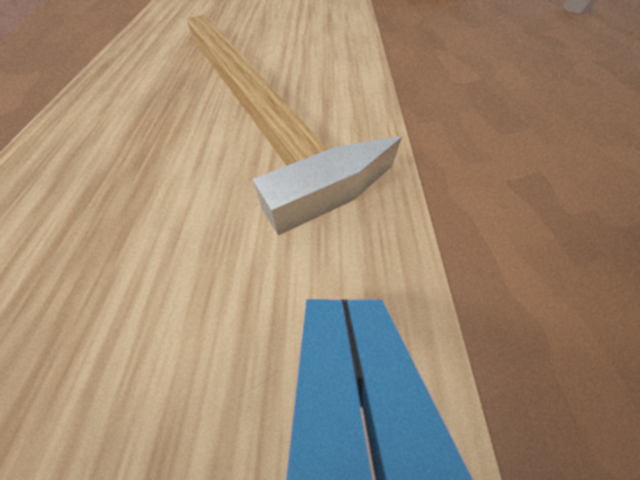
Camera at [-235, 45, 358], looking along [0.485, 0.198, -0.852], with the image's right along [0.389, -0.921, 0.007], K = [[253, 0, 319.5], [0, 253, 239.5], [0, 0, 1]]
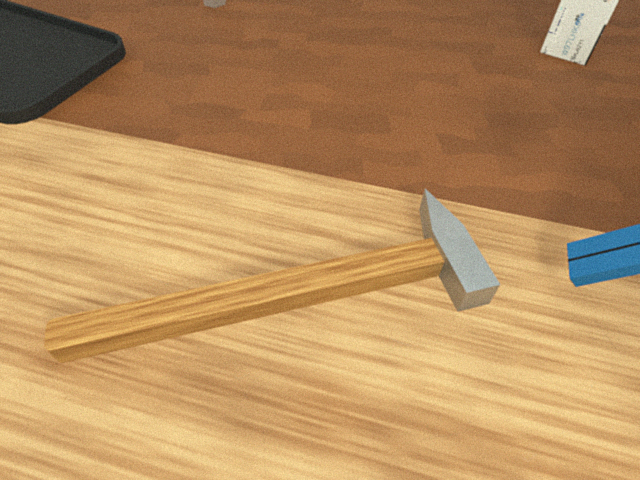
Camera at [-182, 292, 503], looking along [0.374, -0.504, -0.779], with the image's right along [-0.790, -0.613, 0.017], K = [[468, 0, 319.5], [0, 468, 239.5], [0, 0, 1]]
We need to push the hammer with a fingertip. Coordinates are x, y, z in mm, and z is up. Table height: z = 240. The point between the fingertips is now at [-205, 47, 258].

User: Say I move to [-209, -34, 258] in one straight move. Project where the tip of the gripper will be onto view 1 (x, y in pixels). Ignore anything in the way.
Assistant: [576, 418]

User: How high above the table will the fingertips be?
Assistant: 18 mm

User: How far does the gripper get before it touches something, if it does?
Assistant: All the way
